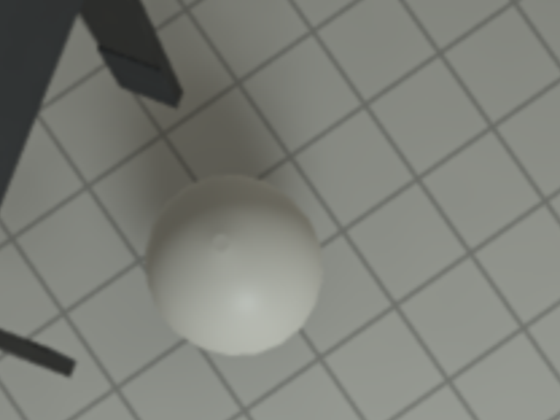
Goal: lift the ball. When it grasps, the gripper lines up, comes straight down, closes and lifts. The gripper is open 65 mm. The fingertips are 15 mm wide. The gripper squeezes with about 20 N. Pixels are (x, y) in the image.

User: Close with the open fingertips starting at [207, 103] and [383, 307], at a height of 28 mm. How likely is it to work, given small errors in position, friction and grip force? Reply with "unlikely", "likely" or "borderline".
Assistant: unlikely
